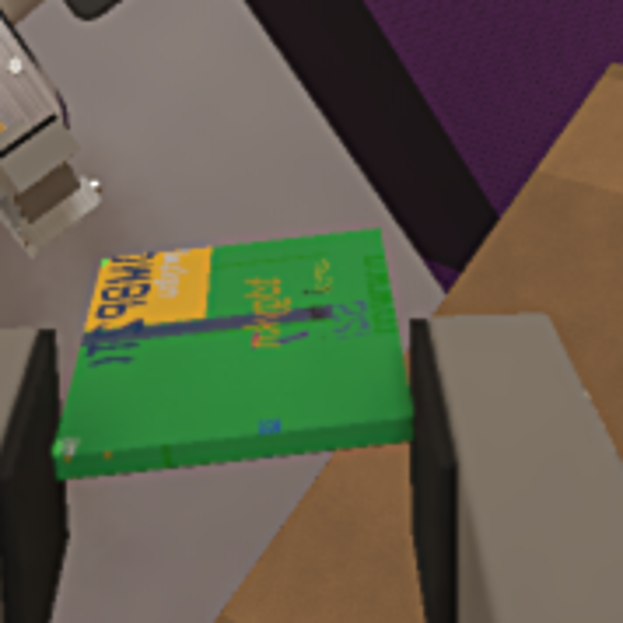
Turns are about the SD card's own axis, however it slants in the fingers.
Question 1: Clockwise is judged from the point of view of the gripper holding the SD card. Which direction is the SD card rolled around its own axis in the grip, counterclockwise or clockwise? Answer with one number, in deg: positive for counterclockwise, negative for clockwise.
5
